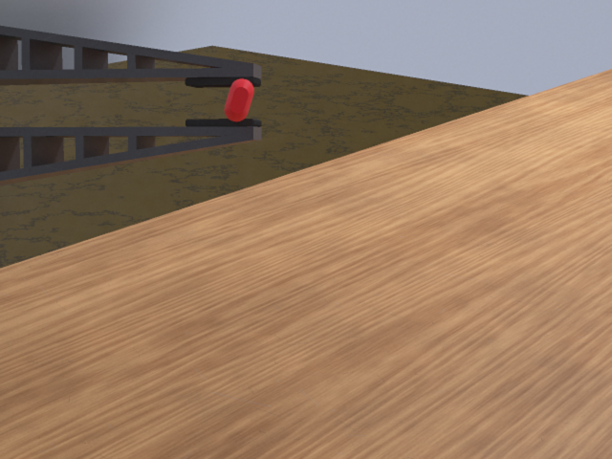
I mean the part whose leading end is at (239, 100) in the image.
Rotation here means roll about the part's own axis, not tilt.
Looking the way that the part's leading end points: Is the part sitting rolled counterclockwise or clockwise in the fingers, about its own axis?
counterclockwise
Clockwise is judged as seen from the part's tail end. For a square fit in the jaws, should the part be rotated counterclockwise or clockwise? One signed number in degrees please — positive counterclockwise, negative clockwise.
-17.2
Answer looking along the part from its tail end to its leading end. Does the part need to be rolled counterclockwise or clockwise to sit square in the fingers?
clockwise
